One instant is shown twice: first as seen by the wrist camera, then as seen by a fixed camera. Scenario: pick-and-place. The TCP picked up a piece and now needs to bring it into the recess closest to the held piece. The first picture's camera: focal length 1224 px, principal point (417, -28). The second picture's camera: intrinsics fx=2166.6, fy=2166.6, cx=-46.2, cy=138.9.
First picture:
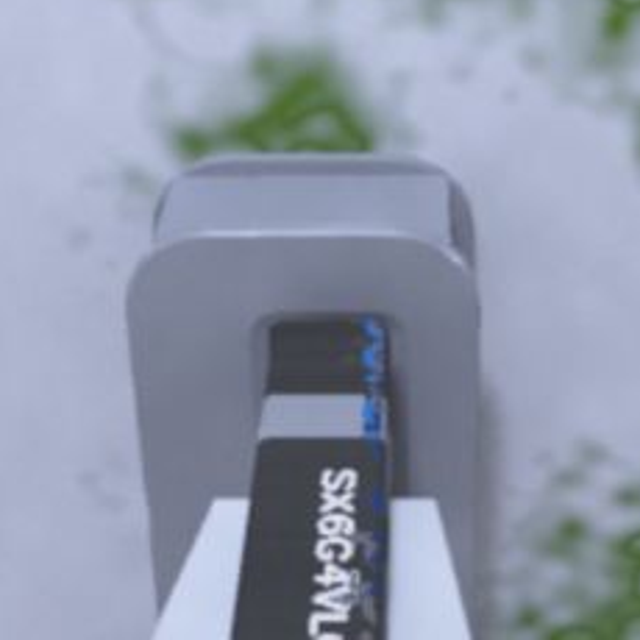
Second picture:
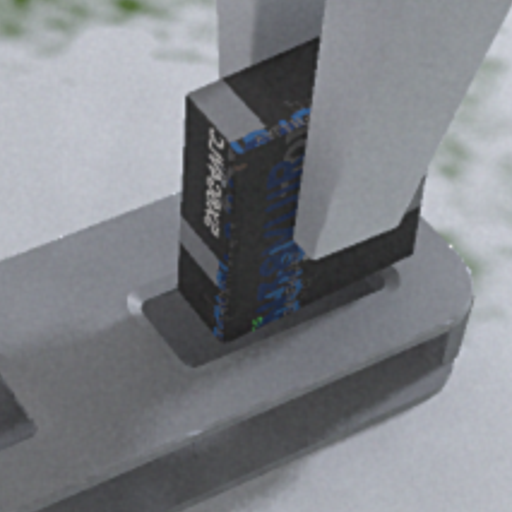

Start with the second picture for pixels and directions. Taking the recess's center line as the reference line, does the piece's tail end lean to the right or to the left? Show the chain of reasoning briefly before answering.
Leading end at (296, 269)
10 mm back along its center line: (300, 222)
If it were straight, that would be at (305, 220)
The difference has a component of 4.2 px to the left
At about 7.33 px/mm, that's 4.2 / 7.33 = 0.6 mm
Its tail end leans asin(0.6 / 10) = 3° that way, so its leading end points to the right
Answer: left
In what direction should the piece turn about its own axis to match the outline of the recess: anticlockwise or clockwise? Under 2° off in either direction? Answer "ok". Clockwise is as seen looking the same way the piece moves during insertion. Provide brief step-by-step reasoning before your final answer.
Across its leading end, its midline runs from (198, 315) to (390, 224)
Matched to the recess, that would run from (198, 315) to (390, 224)
So it's rolled about 0°
Answer: ok
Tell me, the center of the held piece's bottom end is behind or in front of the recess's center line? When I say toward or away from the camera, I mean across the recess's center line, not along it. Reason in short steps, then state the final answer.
The second picture: leading end at (296, 269), recess at (264, 290)
The first picture: leading end at (335, 434), recess at (332, 448)
Let g be the gap along the axis, d the offset away from the second picture's camera, and s the offset to the right in the second picture
s ≈ 3.8 mm
In the second picture it looks 3.8 mm out along the axis: 0.68 g + 0.73 d - 0.01 s = 3.8
In the first picture it looks -1.5 mm out along the axis: 0.68 g - 0.44 d - 0.59 s = -1.5
Solving: g = 2.8 mm, d = 2.6 mm
Answer: behind
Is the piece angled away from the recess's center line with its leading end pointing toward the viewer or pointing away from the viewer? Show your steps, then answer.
If it were straight, the piece would be seen about 44° from end-on
It's seen about 41° from end-on
Its tail end leans 44 - 41 = 3° toward the viewer, so its leading end points away from the viewer
Answer: away
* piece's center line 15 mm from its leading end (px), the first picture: (327, 549)
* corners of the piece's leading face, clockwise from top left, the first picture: (273, 322), (388, 321), (391, 536), (287, 536)
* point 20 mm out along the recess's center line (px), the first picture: (319, 591)
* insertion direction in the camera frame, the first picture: [0.00, -0.36, 0.93]
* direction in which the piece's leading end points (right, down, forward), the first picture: [0.00, -0.44, 0.90]
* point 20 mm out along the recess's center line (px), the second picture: (282, 191)
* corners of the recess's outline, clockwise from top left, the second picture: (136, 299), (334, 219), (391, 281), (189, 366)
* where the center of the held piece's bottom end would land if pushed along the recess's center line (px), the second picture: (293, 282)
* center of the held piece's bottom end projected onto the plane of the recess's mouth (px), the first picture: (336, 417)
